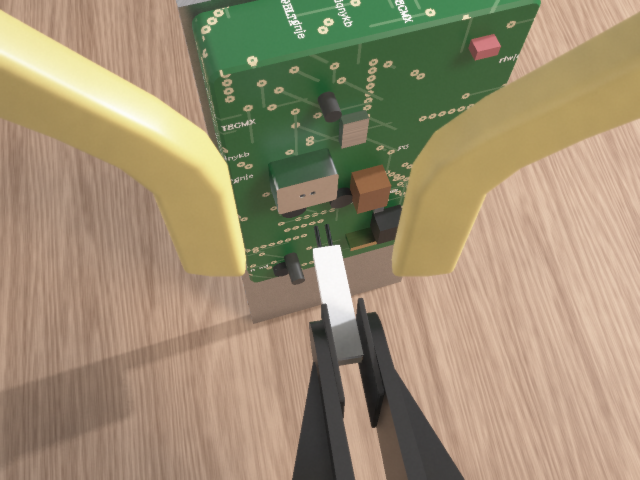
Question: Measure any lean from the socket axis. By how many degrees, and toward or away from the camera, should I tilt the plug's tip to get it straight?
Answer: 7.4 degrees, toward the camera.

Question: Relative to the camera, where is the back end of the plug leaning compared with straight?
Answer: Toward the camera

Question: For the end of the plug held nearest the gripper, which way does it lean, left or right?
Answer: left

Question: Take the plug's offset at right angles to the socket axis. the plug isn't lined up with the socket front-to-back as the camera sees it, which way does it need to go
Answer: back, away from the camera
